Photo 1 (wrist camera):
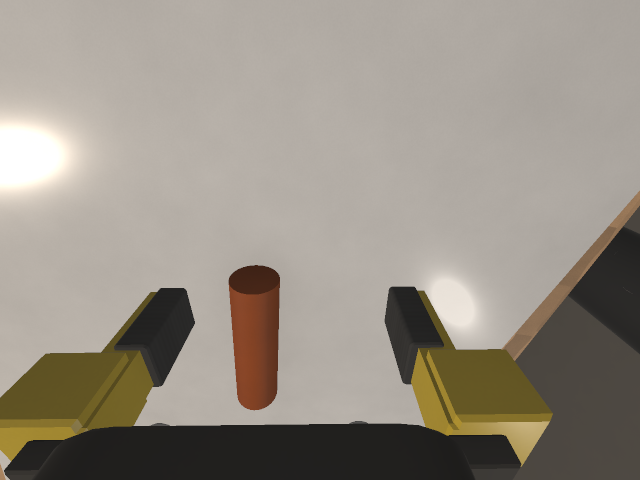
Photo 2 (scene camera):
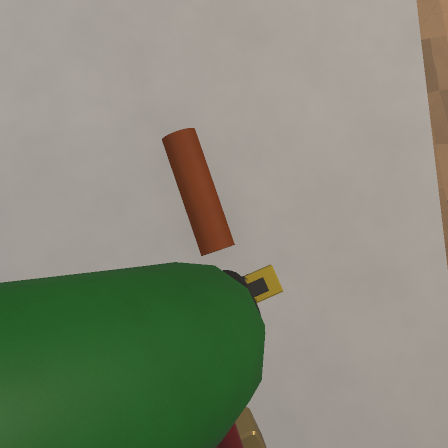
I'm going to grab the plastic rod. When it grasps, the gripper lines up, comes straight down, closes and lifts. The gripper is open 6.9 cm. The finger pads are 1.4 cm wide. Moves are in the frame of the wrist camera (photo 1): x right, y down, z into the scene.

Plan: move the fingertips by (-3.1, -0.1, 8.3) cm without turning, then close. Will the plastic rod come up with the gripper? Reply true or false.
true

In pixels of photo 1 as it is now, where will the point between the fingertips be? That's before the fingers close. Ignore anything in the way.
(254, 274)
